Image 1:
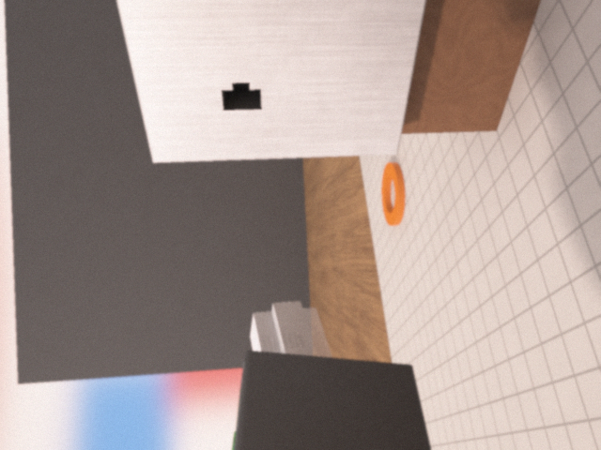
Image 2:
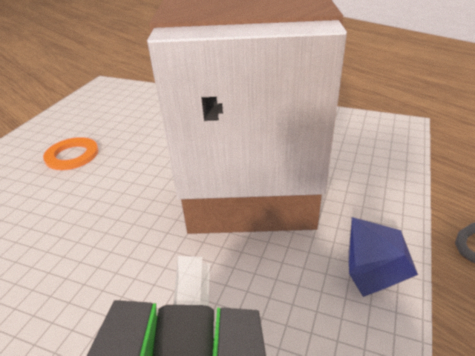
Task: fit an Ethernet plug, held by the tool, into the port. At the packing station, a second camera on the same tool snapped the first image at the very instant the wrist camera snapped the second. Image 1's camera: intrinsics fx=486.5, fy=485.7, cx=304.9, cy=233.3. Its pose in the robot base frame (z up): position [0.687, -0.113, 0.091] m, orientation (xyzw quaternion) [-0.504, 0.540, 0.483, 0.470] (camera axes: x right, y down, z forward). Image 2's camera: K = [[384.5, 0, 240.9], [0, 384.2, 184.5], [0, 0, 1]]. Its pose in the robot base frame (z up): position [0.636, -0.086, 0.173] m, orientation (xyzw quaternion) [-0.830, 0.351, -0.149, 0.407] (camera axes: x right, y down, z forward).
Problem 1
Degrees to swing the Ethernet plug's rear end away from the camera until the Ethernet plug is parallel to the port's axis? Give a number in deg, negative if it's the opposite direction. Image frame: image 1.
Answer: 1

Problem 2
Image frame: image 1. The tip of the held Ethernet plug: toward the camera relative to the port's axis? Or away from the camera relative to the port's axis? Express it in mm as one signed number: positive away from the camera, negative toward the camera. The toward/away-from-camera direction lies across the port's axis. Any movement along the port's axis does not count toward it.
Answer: 1.6

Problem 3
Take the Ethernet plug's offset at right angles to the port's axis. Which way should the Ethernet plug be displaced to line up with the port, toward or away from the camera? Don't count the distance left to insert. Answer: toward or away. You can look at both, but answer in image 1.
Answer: toward

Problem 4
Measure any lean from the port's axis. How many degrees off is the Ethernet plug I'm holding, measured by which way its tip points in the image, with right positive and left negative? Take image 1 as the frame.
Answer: -8°

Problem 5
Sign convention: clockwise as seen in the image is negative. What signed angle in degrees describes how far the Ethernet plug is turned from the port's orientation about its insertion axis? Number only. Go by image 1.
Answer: -8

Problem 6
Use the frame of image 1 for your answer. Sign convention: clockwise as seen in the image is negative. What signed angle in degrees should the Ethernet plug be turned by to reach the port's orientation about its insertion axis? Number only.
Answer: 8

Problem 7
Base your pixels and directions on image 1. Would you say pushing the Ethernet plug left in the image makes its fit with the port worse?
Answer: No

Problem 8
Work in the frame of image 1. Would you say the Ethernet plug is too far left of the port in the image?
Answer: No
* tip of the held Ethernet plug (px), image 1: [282, 321]
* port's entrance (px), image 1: [241, 100]
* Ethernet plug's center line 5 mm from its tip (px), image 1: [288, 343]
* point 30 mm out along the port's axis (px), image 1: [242, 155]
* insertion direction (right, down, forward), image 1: [-0.10, -0.68, 0.73]
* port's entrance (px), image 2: [210, 109]
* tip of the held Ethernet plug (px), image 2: [190, 267]
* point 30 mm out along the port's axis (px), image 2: [205, 146]
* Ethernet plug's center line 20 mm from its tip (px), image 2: [185, 337]
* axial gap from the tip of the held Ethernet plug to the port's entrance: 81.9 mm
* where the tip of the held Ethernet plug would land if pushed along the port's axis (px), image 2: [207, 123]
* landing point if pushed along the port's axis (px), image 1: [265, 104]

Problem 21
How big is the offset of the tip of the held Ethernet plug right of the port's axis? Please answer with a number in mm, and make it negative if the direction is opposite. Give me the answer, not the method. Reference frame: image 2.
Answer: -0.2

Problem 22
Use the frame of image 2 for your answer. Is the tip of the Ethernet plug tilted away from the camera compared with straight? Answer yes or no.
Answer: no

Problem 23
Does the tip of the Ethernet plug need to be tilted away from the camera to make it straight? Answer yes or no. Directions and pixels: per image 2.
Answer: yes
